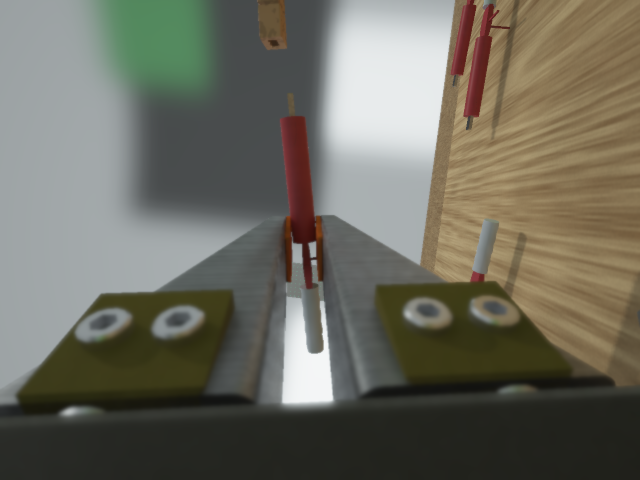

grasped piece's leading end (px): (290, 94)
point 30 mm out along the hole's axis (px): (281, 165)
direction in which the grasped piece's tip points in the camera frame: [-0.09, -0.98, -0.15]
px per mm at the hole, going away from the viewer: 1.5
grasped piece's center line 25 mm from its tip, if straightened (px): (295, 188)
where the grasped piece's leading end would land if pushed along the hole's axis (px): (288, 50)
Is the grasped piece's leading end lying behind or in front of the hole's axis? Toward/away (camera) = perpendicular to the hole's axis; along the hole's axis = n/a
behind
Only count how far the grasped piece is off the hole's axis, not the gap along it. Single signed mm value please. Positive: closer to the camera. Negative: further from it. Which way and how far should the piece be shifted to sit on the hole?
5
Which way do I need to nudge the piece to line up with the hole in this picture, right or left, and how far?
Left, 3 mm
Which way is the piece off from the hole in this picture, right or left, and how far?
Right, 3 mm
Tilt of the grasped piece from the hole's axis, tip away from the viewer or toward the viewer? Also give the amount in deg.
1° away
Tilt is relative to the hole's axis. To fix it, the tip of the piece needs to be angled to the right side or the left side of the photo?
It needs to be angled to the right side.
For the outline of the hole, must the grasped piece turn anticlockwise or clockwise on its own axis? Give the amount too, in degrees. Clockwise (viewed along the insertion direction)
Hard to tell from this view: somewhere between 0° and 31° anticlockwise. I'd look again from closer, or from another side.
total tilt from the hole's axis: 3°
